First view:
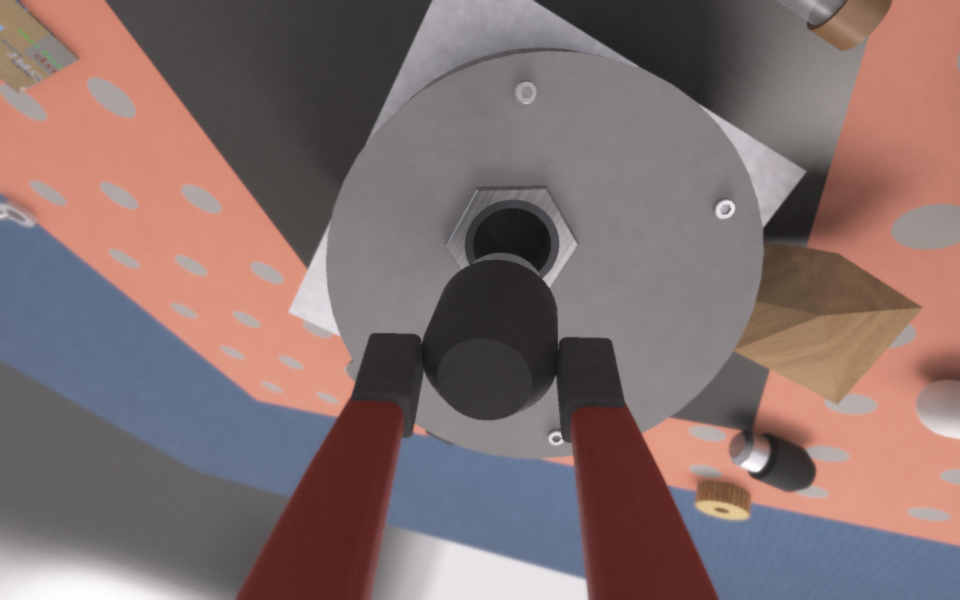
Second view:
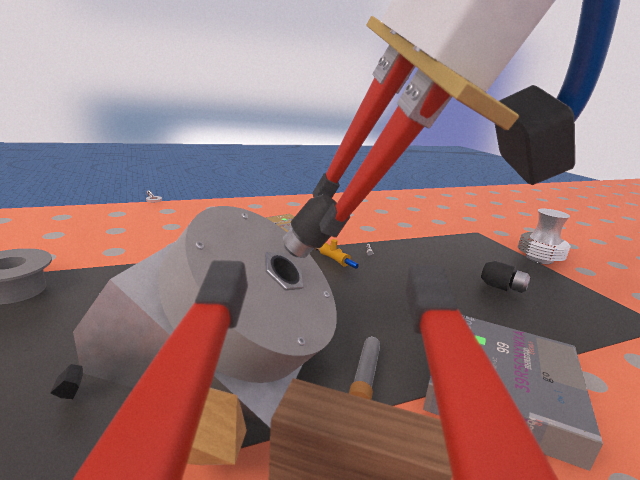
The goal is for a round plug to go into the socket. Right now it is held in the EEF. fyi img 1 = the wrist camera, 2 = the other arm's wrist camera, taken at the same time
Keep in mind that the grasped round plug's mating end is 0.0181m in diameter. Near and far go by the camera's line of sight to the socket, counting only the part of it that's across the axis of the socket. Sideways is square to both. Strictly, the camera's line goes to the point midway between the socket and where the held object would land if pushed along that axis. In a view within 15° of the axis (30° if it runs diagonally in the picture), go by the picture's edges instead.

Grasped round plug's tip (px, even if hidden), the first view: (502, 287)
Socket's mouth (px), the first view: (512, 246)
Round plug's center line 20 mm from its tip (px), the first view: (494, 329)
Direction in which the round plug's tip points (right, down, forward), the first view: [0.11, -0.41, 0.91]
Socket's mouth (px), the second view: (285, 269)
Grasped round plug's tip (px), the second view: (292, 249)
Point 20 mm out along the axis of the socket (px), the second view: (305, 249)
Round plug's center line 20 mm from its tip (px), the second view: (313, 226)
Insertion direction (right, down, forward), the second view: [-0.65, 0.63, 0.43]
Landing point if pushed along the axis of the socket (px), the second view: (278, 263)
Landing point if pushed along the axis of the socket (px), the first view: (501, 265)
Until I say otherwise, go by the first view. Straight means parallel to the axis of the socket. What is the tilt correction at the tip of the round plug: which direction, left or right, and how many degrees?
Left, 6.1°
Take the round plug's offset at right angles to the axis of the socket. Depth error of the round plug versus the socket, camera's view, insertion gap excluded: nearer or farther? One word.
farther
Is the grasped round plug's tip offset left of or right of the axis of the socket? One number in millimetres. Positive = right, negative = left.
-3
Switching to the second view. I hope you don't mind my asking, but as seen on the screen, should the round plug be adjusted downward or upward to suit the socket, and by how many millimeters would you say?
Downward, 5 mm
